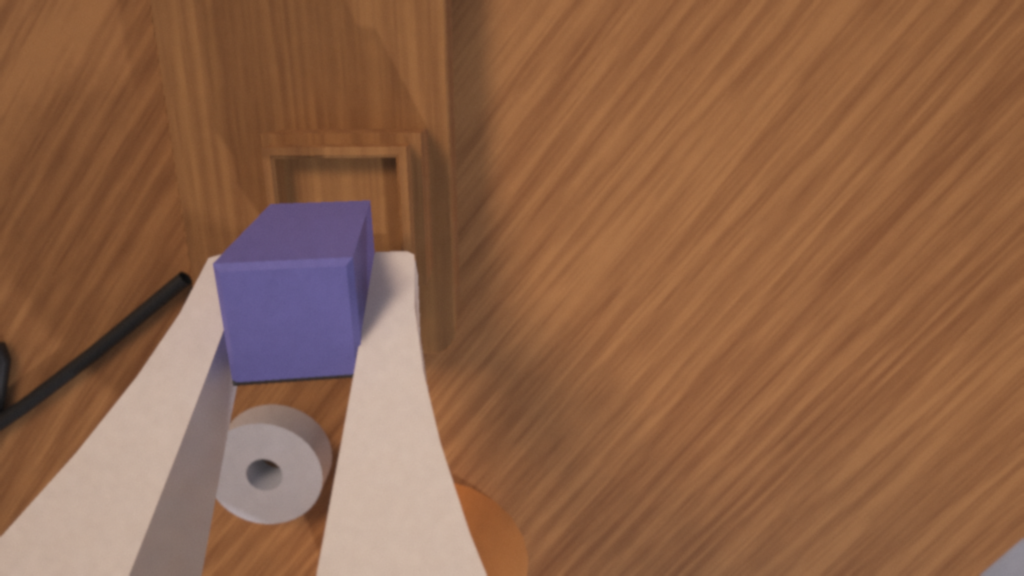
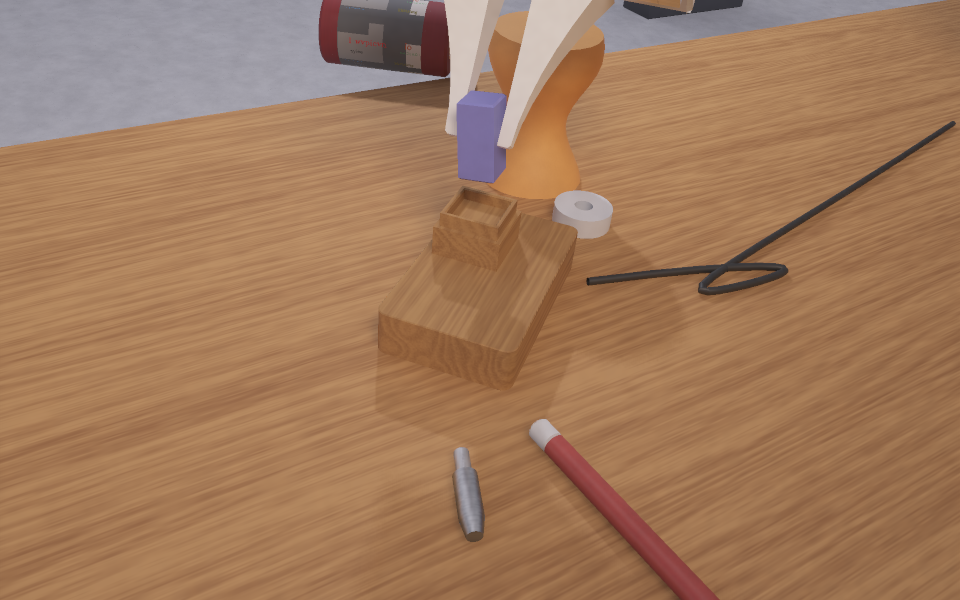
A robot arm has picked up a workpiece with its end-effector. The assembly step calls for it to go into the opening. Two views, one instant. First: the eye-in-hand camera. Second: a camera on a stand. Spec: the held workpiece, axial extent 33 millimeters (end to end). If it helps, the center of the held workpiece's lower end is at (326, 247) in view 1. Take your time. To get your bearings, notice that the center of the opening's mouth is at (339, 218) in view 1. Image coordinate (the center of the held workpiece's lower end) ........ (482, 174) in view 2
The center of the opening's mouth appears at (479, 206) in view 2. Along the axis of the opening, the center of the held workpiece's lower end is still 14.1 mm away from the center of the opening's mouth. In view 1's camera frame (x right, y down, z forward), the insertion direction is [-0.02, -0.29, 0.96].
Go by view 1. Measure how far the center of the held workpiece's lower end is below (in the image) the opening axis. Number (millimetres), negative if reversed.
2

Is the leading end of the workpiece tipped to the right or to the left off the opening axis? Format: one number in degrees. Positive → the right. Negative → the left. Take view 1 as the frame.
-6.6

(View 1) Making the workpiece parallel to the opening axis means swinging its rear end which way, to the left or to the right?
Left

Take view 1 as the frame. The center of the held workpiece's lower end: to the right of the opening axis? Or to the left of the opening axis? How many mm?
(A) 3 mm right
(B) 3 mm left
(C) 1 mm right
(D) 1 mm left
C

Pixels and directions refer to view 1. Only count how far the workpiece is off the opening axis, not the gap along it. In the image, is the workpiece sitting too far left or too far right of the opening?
Right

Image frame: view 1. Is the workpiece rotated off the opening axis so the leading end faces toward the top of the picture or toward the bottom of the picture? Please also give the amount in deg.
Up, 2.4°
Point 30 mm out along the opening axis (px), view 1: (291, 259)
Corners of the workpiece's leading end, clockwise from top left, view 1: (277, 207), (366, 204), (372, 285), (287, 289)
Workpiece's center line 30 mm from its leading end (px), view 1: (295, 314)
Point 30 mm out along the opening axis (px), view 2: (485, 143)
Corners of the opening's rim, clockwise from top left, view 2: (465, 188), (511, 200), (495, 225), (446, 211)
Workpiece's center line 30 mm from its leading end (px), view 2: (481, 105)
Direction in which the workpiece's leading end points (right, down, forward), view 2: [0.01, 0.84, 0.54]
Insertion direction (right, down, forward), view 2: [-0.08, 0.79, 0.60]
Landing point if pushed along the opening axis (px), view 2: (479, 203)
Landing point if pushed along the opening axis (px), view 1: (345, 229)
